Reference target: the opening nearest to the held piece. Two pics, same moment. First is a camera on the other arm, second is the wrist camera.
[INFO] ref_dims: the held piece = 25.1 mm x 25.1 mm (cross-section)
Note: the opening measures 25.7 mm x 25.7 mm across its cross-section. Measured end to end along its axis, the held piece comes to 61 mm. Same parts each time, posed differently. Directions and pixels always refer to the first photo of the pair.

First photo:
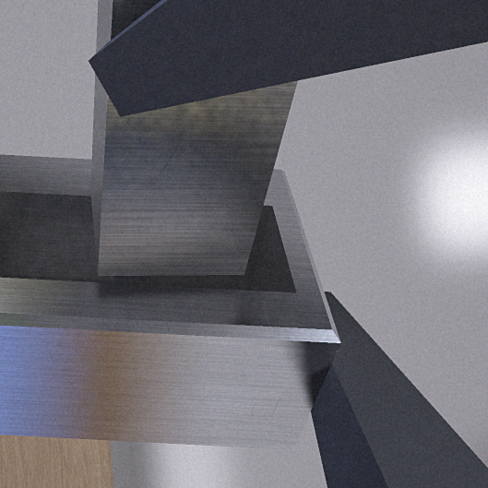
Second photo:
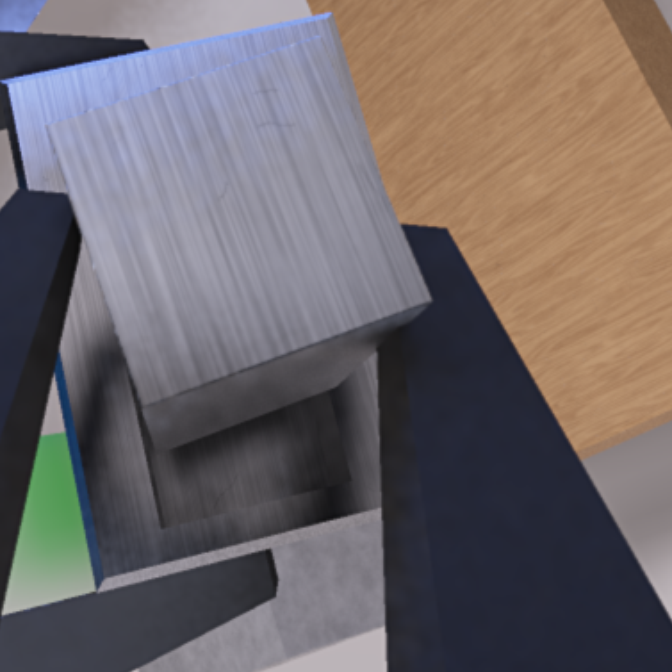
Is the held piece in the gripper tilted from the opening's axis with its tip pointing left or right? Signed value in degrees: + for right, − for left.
-1
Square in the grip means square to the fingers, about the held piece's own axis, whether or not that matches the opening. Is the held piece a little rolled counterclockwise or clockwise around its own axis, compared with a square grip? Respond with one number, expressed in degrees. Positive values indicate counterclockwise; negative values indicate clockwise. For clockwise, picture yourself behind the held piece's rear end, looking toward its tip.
25
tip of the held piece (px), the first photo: (161,230)

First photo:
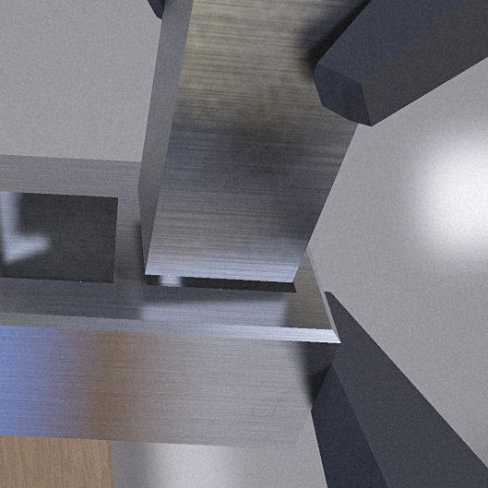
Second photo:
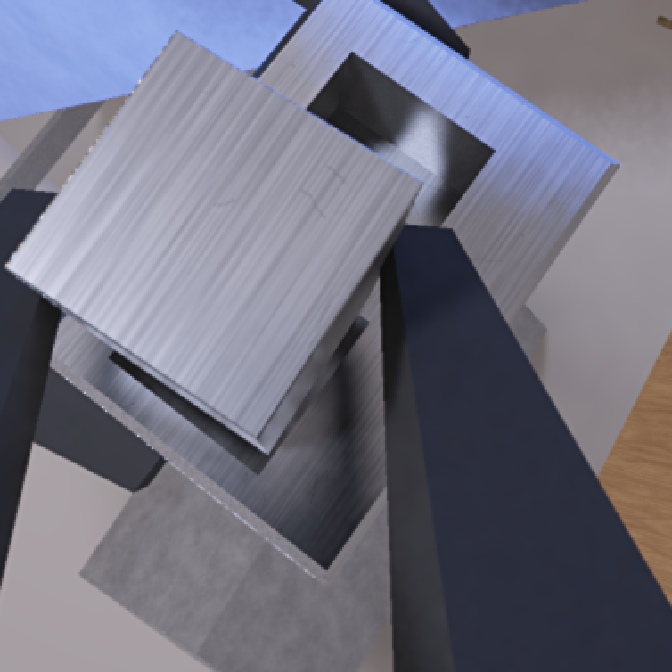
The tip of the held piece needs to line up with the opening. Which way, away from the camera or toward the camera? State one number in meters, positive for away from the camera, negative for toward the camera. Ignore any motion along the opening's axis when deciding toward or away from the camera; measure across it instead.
0.0013
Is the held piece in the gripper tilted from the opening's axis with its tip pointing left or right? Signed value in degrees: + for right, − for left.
-3
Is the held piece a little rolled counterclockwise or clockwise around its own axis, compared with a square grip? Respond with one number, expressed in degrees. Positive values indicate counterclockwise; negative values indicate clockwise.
-29
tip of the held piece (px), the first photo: (208,231)

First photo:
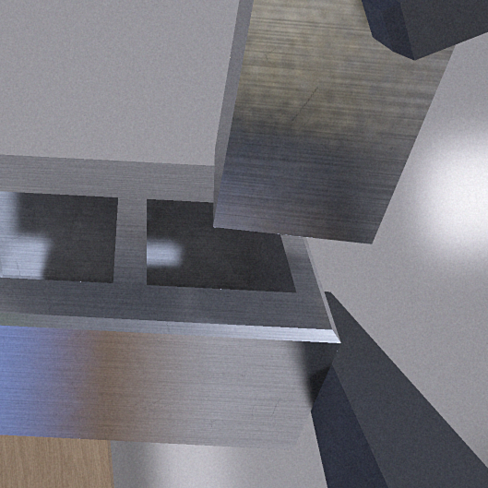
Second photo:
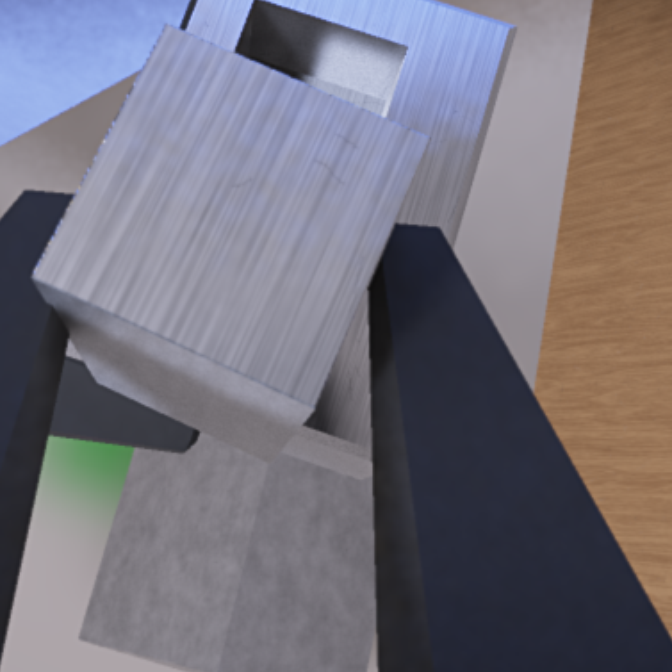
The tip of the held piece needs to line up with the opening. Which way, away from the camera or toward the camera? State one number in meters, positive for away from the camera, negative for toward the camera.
-0.0035
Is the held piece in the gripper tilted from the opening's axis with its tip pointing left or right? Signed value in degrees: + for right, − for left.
0
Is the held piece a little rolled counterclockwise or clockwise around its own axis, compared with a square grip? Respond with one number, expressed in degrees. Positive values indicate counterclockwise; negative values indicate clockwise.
-20
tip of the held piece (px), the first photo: (285,192)

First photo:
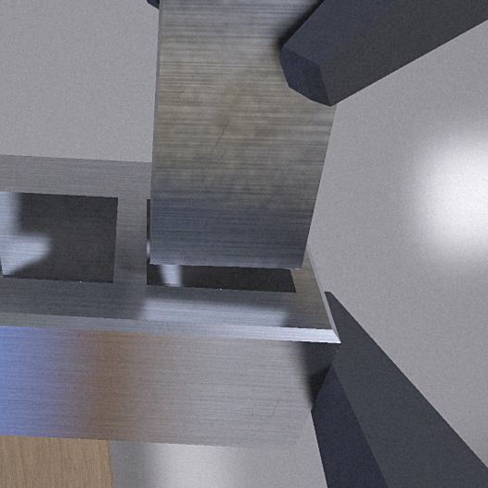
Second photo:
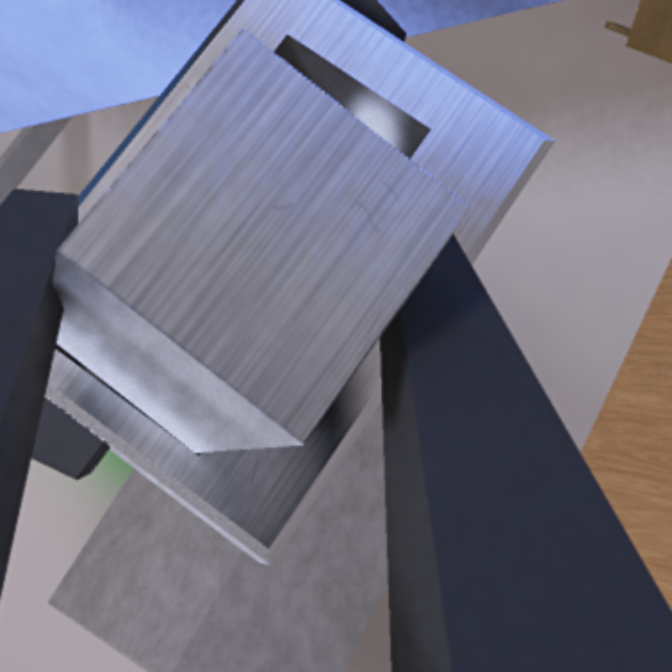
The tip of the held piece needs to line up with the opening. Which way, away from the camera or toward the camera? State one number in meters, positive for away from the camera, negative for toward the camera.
0.0000
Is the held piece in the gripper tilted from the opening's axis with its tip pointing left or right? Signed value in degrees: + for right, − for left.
4
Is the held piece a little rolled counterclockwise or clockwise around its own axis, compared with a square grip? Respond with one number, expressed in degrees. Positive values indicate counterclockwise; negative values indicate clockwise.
-32
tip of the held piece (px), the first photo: (217,231)

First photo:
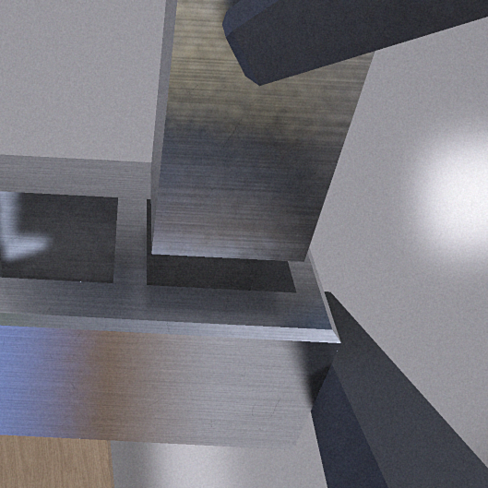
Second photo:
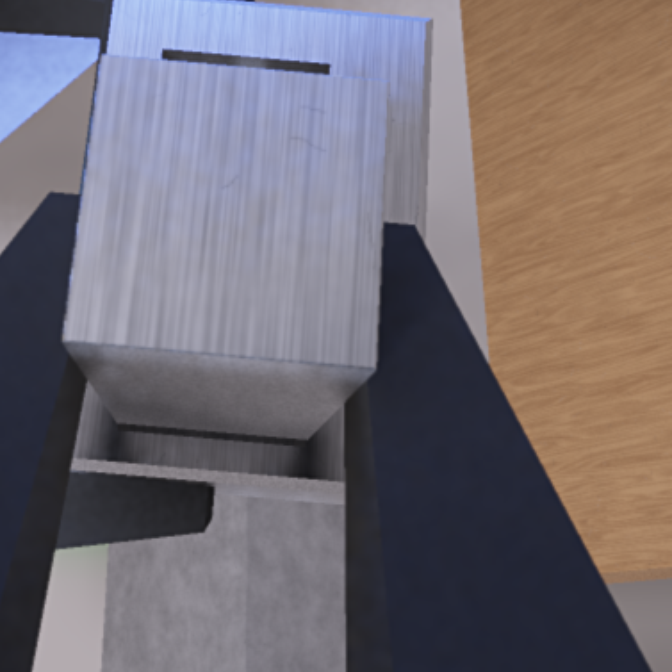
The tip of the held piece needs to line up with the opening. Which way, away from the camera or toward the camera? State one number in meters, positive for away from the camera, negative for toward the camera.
0.0000
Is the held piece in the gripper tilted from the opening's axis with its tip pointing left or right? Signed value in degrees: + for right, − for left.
0
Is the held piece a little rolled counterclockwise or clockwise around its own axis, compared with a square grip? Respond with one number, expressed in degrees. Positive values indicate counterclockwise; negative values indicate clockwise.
0
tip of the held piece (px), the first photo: (220,213)

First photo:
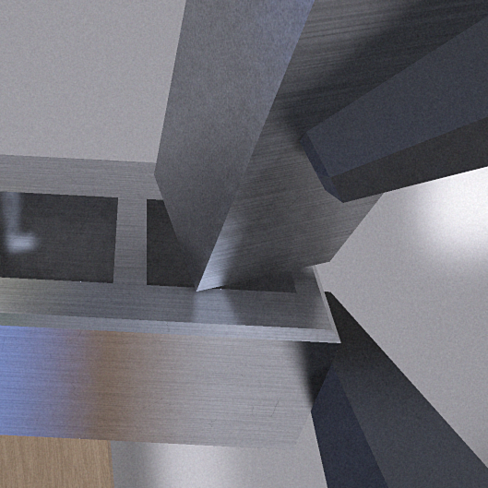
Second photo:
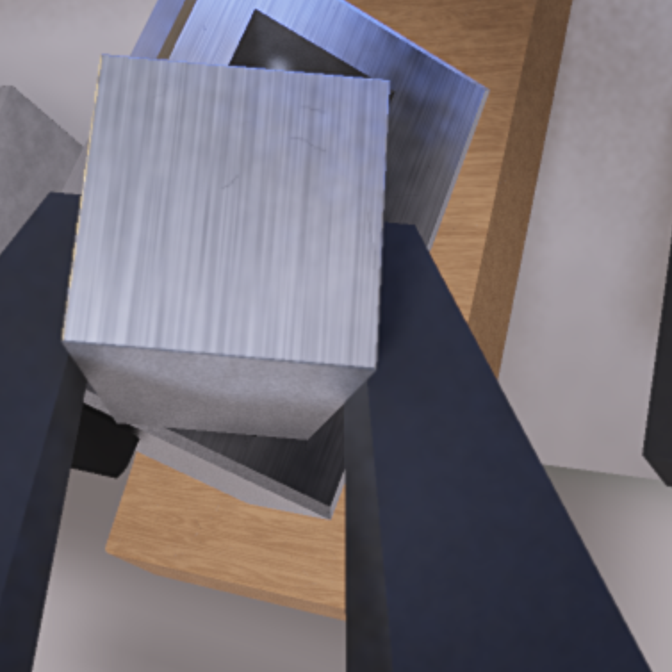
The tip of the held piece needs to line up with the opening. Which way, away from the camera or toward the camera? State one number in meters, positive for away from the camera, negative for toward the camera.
-0.0017
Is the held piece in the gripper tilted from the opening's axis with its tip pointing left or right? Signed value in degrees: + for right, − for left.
-6
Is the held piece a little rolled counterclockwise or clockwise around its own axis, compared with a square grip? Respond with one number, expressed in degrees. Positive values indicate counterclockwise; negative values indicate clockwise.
0
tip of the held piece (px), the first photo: (238,217)
